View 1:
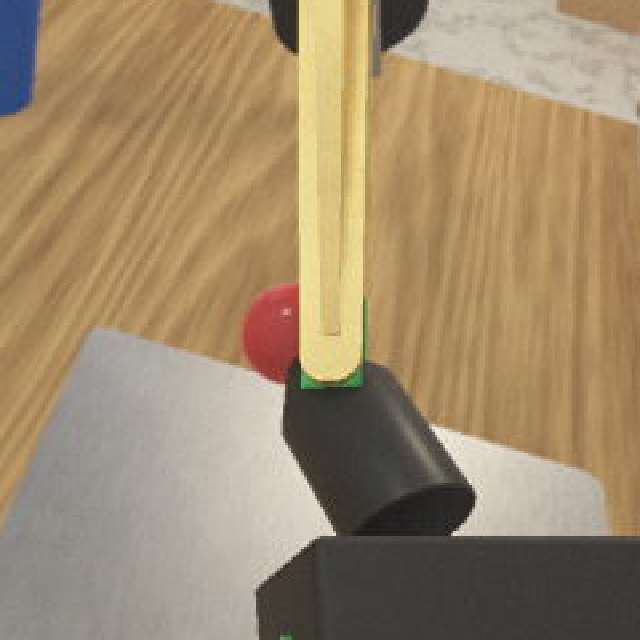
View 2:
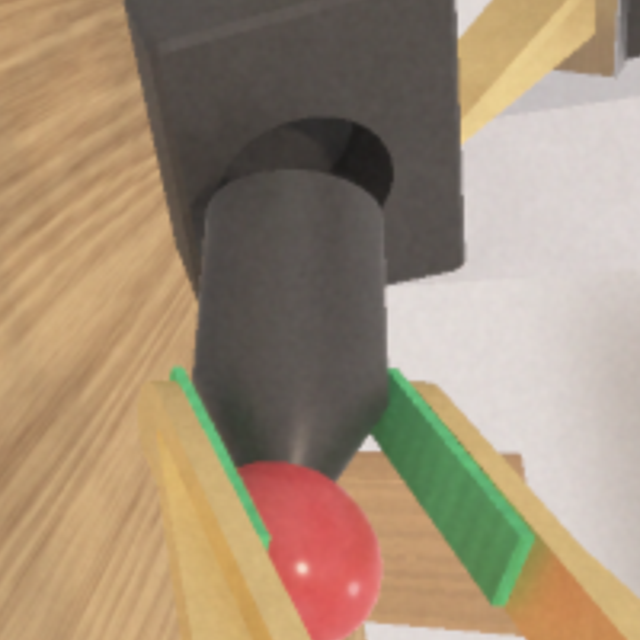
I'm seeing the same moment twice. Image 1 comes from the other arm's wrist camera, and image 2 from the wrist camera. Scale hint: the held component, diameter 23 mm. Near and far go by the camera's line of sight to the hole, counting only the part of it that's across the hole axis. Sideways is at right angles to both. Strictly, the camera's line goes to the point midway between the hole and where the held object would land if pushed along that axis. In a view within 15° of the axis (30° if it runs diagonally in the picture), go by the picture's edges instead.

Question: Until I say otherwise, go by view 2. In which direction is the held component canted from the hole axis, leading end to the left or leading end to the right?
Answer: right
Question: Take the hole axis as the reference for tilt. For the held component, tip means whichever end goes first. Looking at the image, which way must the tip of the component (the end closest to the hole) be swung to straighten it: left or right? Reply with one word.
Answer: left
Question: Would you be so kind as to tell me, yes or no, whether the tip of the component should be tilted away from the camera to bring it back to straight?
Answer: Yes
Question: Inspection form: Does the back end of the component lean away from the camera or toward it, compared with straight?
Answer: The back end leans 10° away from the camera.
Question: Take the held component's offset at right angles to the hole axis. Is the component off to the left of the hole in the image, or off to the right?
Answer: It's off to the left.
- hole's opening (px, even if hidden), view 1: (418, 566)
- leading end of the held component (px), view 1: (412, 528)
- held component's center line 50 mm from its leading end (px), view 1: (289, 330)
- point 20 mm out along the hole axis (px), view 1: (403, 449)
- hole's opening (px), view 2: (303, 189)
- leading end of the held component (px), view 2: (291, 217)
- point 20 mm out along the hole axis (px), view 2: (354, 273)
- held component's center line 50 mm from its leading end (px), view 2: (281, 565)
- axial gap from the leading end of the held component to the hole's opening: 7.3 mm
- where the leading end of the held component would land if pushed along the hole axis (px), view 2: (276, 189)
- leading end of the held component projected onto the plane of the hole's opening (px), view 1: (417, 571)
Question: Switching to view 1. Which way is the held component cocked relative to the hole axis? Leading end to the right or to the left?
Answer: right
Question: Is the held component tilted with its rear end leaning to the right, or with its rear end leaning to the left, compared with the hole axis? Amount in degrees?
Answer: left, 21°
